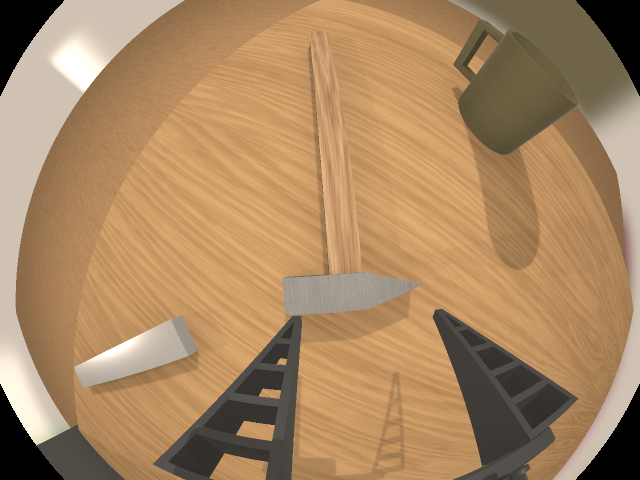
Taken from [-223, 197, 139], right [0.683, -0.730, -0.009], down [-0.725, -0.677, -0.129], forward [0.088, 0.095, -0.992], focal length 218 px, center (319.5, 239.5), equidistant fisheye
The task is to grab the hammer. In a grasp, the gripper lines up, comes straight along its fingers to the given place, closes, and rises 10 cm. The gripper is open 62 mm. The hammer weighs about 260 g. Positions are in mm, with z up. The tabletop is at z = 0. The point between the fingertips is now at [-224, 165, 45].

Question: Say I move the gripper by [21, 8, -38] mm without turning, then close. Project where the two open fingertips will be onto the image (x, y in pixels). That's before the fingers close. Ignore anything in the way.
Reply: [320, 272] and [417, 270]

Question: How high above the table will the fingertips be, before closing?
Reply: 7 mm

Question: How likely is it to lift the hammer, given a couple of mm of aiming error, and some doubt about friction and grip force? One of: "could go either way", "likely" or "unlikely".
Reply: unlikely
